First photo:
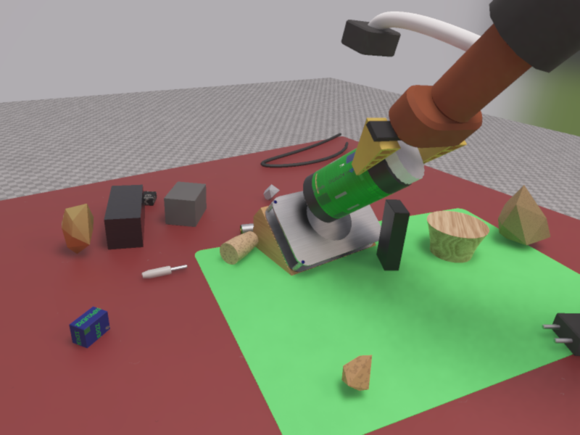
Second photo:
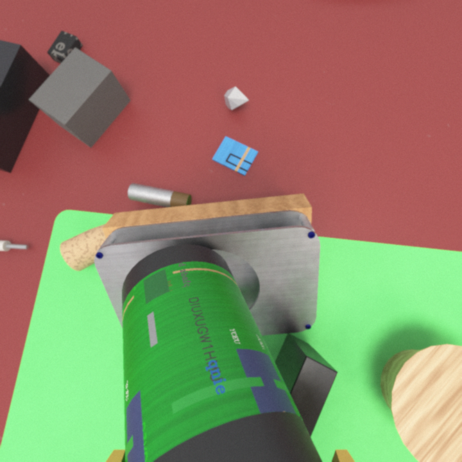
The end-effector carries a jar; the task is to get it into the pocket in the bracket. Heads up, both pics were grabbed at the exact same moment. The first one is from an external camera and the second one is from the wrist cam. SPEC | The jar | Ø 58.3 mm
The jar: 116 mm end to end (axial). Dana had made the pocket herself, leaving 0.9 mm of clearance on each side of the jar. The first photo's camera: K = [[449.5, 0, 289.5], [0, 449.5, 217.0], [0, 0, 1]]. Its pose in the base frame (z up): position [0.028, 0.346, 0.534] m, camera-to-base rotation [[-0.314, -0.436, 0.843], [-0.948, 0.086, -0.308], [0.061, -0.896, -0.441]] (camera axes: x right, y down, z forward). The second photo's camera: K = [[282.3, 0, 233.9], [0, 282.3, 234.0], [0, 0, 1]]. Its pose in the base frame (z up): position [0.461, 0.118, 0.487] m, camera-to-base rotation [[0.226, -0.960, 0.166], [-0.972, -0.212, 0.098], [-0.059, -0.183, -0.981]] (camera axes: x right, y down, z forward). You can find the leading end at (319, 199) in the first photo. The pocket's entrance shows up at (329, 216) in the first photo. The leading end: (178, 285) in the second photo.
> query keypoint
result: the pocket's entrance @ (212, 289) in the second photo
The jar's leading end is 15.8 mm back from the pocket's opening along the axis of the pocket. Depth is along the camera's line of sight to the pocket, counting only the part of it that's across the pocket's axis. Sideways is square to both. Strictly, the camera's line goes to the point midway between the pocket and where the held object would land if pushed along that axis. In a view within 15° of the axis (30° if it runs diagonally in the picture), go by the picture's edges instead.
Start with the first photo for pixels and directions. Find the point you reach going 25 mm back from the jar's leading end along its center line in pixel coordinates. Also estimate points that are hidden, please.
(336, 190)
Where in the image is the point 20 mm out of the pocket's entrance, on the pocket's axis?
(338, 209)
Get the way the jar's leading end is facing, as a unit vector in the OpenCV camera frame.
[-0.70, 0.36, 0.62]
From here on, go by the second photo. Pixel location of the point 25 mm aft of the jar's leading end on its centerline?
(187, 321)
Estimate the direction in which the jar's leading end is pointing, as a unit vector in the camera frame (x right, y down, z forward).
[-0.32, -0.55, 0.77]
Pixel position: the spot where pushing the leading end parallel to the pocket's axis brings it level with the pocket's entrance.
(182, 268)
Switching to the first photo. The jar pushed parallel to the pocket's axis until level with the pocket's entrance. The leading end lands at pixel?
(313, 205)
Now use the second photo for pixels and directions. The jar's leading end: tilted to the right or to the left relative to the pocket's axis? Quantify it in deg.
19° left
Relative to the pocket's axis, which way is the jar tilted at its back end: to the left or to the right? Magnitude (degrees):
19° right
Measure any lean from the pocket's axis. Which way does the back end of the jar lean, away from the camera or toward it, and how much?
Away from the camera, 2 degrees.
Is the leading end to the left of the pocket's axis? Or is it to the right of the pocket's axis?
Left
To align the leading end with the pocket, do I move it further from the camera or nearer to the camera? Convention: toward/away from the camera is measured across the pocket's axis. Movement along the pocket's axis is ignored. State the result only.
Further
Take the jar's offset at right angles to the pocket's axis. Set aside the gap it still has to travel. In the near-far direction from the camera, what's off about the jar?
It's too near the camera.
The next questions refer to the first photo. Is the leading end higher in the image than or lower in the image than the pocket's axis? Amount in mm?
22.5 mm higher
